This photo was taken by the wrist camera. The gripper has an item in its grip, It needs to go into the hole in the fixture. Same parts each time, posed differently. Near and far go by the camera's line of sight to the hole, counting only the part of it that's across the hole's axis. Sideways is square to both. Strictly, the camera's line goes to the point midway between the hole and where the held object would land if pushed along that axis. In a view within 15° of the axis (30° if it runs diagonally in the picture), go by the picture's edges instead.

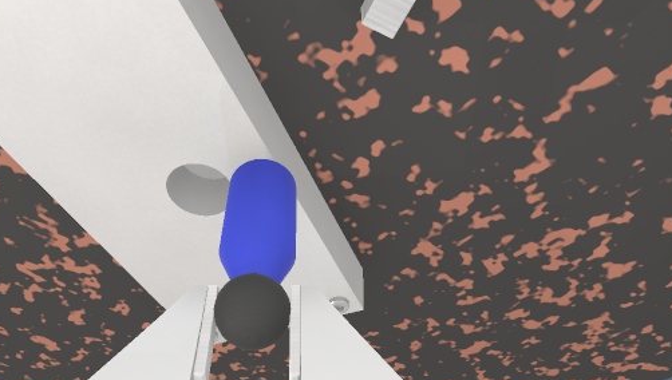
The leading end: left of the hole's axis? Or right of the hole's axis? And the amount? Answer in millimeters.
14.0 mm right

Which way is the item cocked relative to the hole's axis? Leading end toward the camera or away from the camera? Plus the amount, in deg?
9 degrees away

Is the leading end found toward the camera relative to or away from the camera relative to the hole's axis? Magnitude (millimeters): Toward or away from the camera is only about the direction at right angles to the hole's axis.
7.3 mm toward

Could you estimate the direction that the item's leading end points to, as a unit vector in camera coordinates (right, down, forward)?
[0.00, -0.68, 0.73]

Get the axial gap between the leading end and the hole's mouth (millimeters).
2.5

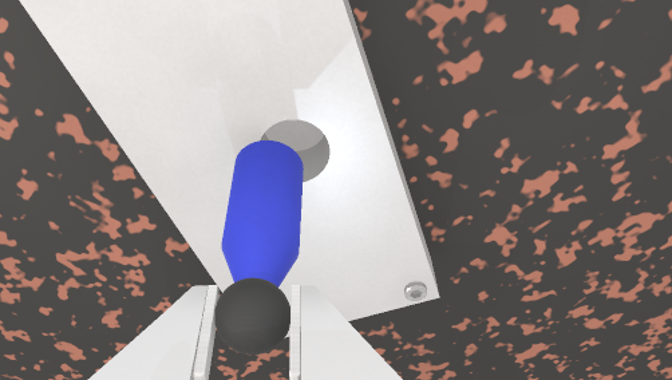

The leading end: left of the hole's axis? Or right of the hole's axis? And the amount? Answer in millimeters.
5.2 mm left

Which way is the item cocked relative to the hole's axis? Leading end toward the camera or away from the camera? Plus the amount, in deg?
7 degrees toward

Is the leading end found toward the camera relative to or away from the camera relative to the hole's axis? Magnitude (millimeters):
2.2 mm away

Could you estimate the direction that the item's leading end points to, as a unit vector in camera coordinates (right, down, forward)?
[0.04, -0.79, 0.62]

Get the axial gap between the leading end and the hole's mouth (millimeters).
3.2

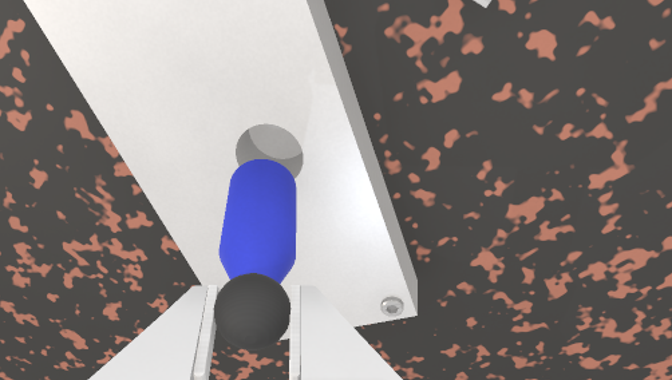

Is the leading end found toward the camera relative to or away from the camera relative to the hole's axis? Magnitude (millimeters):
3.8 mm away

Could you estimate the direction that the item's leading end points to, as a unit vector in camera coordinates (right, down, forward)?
[0.00, -0.68, 0.73]

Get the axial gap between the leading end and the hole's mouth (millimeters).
7.1

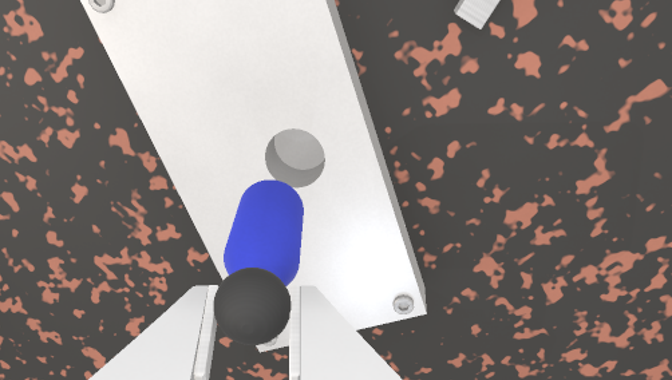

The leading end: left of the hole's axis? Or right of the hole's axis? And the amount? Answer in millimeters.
0.3 mm left

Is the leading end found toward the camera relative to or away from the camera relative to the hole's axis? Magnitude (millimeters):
4.6 mm away

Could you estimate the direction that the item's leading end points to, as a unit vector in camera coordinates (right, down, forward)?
[0.04, -0.55, 0.84]

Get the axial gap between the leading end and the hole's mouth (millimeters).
23.4

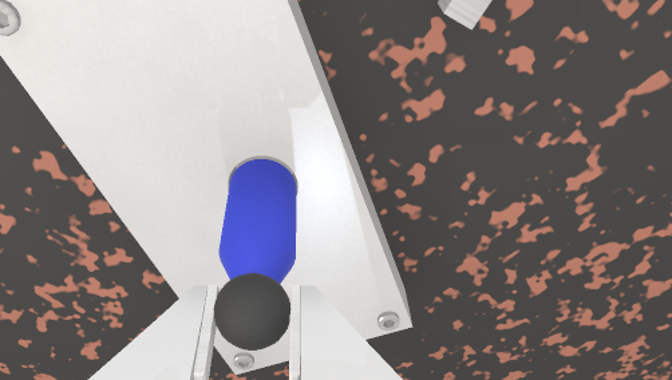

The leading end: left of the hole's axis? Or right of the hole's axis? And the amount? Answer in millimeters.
0.0 mm

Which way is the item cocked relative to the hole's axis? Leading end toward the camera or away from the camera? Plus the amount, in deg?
0 degrees

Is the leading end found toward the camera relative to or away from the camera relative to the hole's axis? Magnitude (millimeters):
0.0 mm

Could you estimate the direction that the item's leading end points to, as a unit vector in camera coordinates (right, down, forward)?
[0.00, -0.68, 0.73]

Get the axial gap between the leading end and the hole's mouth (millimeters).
0.1
